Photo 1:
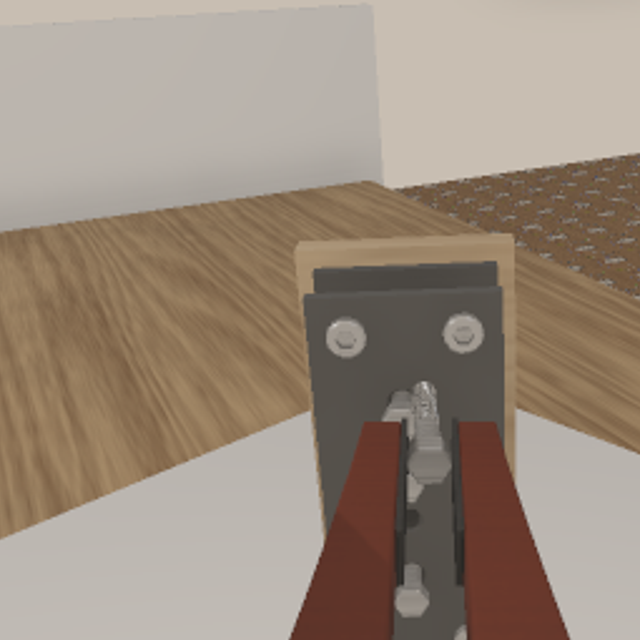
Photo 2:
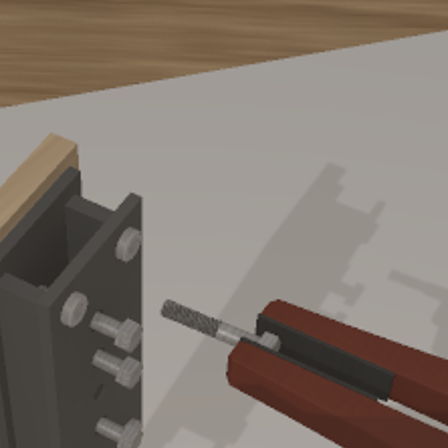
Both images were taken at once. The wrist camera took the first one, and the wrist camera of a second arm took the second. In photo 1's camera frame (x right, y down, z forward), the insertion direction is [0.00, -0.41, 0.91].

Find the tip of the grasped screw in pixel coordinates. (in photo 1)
[423, 391]
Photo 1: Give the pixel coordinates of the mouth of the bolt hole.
[409, 520]
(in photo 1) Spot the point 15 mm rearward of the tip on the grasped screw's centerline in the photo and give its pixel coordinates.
[428, 448]
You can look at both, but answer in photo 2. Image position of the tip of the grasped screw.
[164, 307]
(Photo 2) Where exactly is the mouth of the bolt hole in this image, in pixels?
[99, 392]
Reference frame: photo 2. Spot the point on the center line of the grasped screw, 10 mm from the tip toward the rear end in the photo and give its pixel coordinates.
[220, 330]
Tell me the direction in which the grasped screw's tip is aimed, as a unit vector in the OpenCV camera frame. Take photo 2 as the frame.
[-0.85, -0.41, 0.32]
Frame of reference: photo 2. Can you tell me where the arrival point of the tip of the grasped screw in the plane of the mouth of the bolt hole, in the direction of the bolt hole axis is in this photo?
[106, 281]
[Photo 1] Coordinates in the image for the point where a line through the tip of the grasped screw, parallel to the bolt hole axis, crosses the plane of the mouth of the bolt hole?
[424, 359]
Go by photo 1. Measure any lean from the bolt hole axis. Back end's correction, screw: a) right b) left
b
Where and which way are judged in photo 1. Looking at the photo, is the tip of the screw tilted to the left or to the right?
To the left.
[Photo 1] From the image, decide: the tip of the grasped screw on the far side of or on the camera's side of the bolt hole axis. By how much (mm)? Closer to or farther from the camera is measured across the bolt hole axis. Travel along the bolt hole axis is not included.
camera's side, 26 mm
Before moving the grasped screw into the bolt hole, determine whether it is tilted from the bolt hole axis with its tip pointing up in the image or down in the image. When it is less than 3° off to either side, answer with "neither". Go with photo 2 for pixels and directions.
neither
